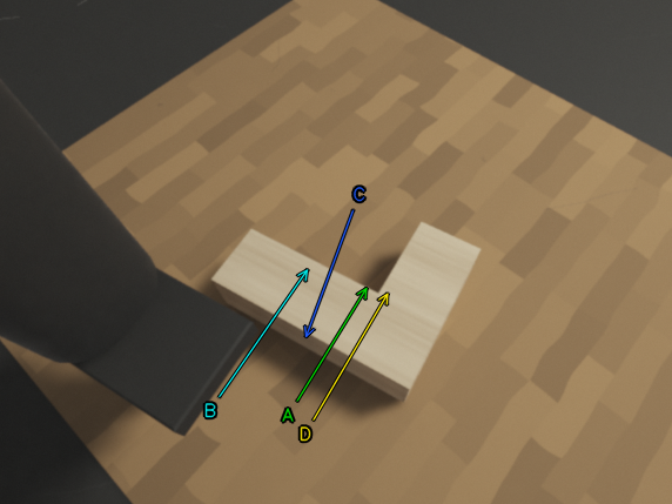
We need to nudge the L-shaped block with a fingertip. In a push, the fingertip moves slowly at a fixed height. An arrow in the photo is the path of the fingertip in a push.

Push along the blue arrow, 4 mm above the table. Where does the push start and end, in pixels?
From [353, 210] to [306, 336]

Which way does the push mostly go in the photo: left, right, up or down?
down

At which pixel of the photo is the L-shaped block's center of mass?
[357, 304]

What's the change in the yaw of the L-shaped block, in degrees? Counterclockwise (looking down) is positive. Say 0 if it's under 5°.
27
